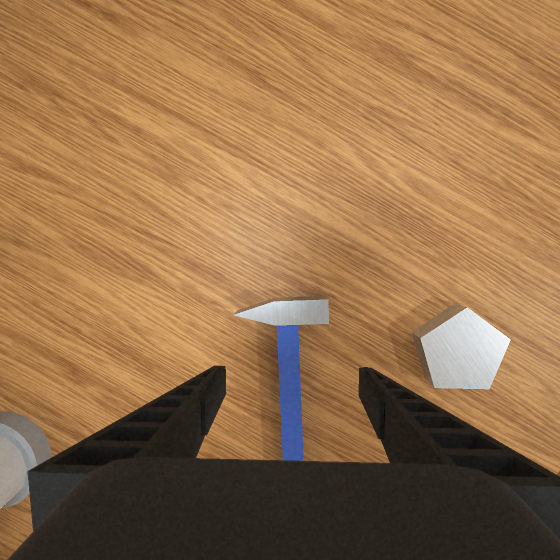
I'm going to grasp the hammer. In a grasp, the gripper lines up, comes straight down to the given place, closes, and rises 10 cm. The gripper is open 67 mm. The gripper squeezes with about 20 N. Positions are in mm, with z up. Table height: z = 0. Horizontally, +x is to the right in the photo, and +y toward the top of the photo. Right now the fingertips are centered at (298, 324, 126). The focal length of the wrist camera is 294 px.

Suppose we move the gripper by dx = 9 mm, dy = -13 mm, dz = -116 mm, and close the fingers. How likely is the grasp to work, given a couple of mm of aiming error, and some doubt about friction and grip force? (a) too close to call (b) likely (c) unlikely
b

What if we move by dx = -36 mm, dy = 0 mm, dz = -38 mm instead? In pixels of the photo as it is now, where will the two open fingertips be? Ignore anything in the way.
(184, 353) and (288, 354)

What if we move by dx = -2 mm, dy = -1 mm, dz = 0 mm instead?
(221, 381) and (353, 383)

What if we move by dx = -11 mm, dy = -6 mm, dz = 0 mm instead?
(205, 389) and (336, 391)

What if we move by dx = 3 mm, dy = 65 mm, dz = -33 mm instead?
(241, 252) and (353, 251)

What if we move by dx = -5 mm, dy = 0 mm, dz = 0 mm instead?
(216, 379) and (348, 381)

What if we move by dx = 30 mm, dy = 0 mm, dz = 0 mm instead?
(284, 380) and (418, 382)

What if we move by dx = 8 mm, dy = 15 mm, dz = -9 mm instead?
(244, 345) and (370, 347)
